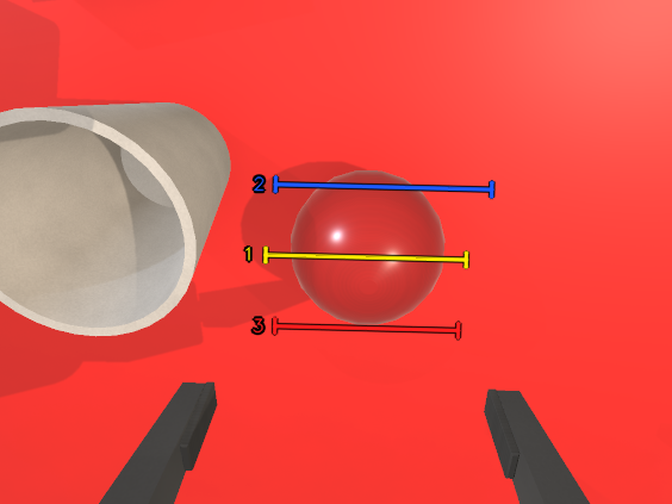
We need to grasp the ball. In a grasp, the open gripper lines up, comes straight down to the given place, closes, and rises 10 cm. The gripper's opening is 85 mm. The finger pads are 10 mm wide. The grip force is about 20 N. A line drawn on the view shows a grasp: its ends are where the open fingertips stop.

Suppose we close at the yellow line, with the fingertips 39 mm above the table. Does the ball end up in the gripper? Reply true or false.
true
